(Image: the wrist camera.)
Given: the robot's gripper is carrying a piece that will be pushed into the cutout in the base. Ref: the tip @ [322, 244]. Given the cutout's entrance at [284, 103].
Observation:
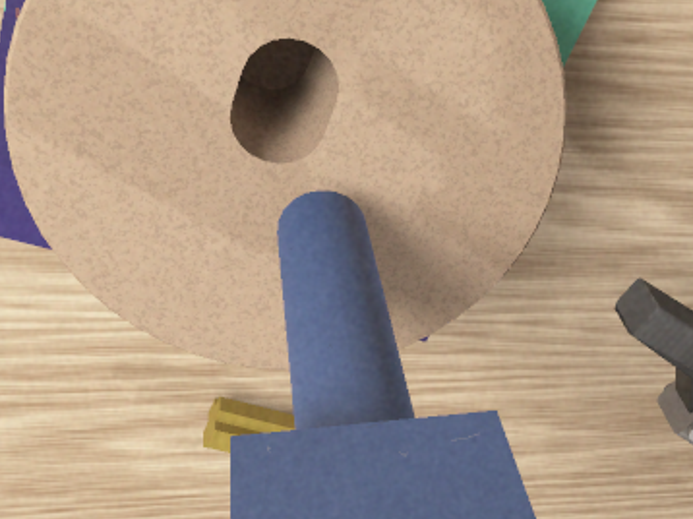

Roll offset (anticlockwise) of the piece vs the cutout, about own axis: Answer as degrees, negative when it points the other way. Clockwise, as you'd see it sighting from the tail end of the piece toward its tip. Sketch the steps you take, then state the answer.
Across its tip, its midline runs from [278, 247] to [366, 242]
Matched to the cutout, that would run from [280, 233] to [364, 256]
So it's rolled about 22° anticlockwise
Final answer: 22
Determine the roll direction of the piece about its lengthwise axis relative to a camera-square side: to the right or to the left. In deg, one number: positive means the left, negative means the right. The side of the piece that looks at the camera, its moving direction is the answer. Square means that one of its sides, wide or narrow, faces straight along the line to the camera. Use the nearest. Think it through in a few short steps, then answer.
Across its tip, its midline runs from [278, 247] to [366, 242]
Square to the camera, that would run from [278, 251] to [366, 238]
So it's rolled about 6° to the right
Final answer: -6
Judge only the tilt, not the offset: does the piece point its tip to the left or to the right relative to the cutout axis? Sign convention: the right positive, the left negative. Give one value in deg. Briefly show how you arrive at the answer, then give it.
Tip at [322, 244]
50 mm back along its center line: [345, 380]
If it were straight, that would be at [345, 380]
The difference has a component of 0.0 px to the left
At about 5.4 px/mm, that's 0.0 / 5.4 = 0.0 mm
Its tail end leans asin(0.0 / 50) = 0° that way
Final answer: 0
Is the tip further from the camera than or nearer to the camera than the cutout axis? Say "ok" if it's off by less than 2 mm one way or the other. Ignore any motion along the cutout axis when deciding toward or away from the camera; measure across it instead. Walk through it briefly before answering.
Tip at [322, 244], cutout at [284, 103]
Gap along the axis ≈ 6.7 mm
Pushed straight in, it lands at [320, 230]
Its miss has a component of 130.2 px further from the camera
Scale that way ≈ 4.14 px/mm
Offset = 130.2 / 4.14 = 31.4 mm
Final answer: Further
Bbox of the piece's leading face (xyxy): [277, 190, 366, 295]
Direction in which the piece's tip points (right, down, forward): [-0.19, -0.60, 0.78]
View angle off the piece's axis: 30°
